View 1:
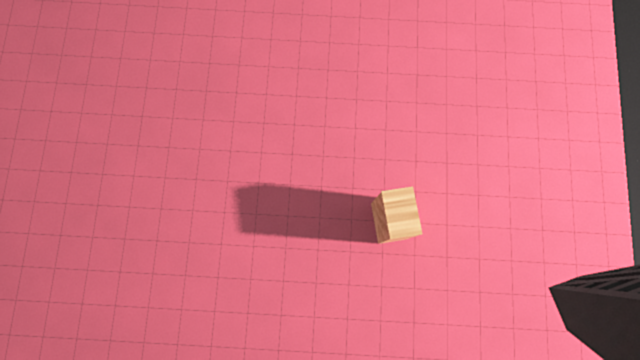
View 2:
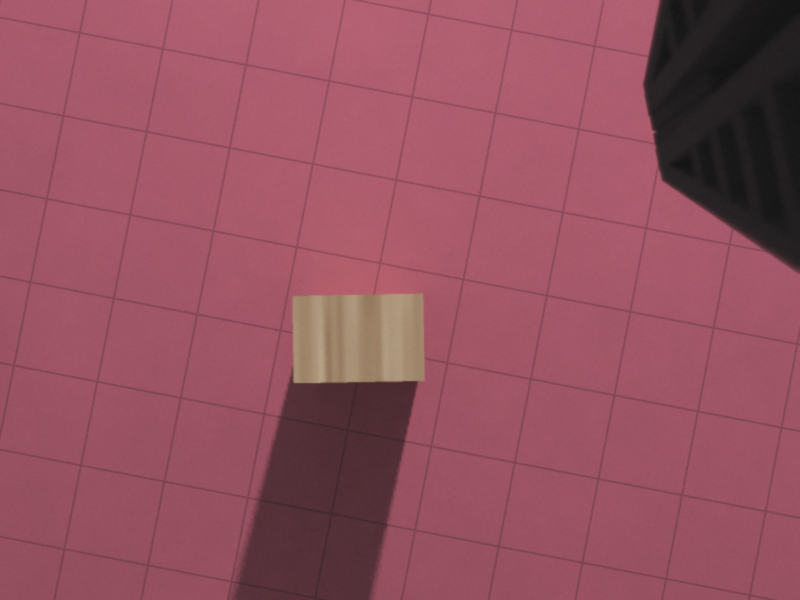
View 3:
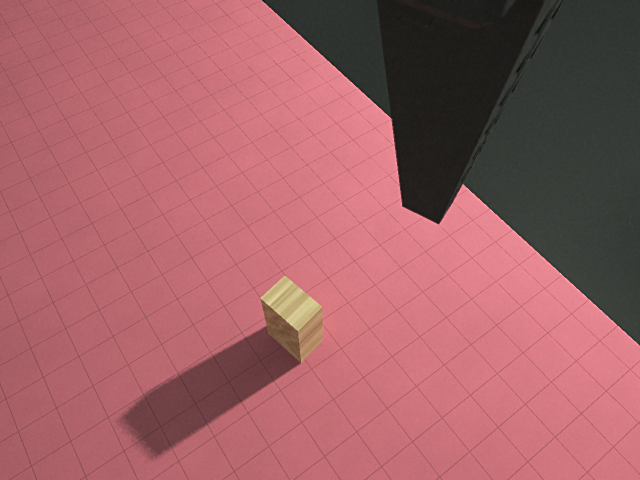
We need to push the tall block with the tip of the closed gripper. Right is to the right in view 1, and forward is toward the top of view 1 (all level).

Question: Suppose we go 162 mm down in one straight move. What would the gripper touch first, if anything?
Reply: Nothing
